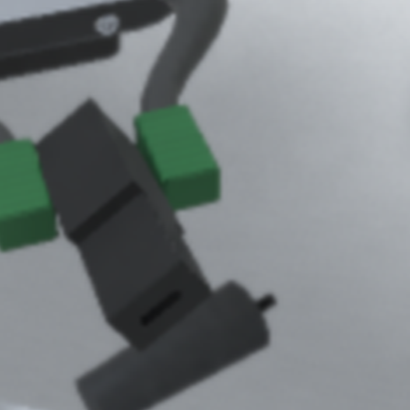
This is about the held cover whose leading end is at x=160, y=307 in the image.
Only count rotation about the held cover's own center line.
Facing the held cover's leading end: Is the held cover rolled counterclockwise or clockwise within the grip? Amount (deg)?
counterclockwise, 31°
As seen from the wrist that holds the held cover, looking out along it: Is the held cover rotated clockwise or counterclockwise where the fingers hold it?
clockwise
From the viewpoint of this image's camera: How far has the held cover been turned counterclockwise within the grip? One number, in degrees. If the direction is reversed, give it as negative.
+31
